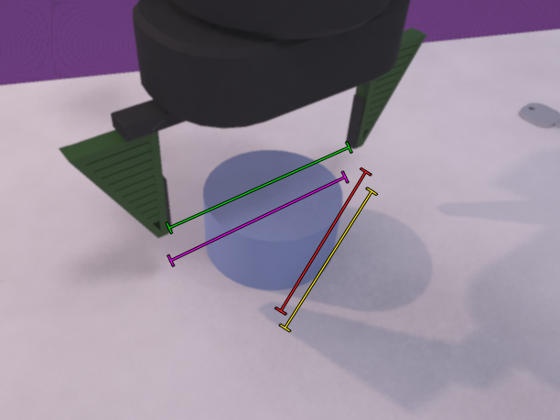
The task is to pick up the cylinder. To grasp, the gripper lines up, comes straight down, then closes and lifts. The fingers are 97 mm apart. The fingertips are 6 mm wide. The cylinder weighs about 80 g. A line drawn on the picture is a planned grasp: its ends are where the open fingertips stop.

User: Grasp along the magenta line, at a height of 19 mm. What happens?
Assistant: It's held firmly, and lifts cleanly.
